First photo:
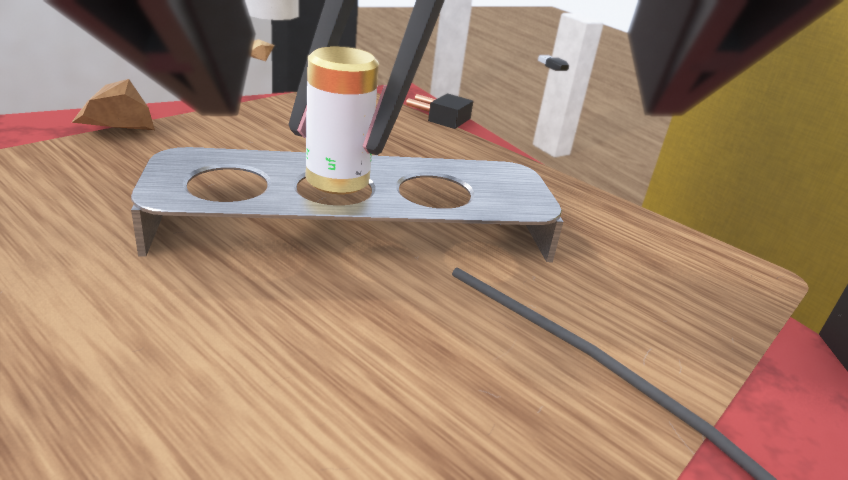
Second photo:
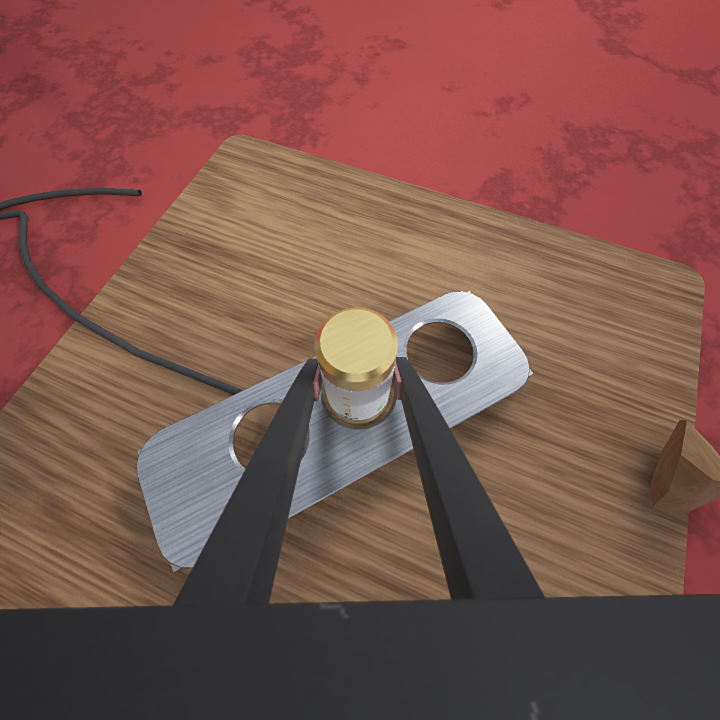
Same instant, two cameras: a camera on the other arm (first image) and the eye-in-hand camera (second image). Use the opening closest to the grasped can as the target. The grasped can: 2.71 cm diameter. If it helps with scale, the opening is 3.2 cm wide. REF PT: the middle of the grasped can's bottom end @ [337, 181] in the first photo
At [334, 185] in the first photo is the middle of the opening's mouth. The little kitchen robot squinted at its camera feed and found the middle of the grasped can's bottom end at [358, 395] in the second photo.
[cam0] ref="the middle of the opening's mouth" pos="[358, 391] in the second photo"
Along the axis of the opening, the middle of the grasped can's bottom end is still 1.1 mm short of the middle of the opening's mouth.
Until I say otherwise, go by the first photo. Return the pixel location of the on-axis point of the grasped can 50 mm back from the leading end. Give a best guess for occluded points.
[343, 65]
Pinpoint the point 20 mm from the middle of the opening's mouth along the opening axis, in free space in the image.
[336, 142]
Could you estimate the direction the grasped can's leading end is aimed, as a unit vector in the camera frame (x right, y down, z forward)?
[-0.12, 0.84, 0.52]
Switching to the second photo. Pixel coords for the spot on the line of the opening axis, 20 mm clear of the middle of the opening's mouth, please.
[358, 375]
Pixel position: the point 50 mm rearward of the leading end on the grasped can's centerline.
[356, 345]
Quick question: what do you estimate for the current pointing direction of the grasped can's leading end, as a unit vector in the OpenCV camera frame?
[0.01, 0.41, 0.91]
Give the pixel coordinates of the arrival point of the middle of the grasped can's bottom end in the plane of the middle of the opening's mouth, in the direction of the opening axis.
[358, 396]
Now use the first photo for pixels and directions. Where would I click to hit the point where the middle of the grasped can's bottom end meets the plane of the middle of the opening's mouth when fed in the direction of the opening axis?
[337, 184]
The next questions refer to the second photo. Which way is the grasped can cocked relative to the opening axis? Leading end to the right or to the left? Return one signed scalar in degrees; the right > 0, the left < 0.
0
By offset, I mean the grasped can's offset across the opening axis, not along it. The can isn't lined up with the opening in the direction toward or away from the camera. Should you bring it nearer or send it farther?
Farther
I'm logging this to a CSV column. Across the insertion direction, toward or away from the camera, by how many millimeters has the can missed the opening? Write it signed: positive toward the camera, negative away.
2.1
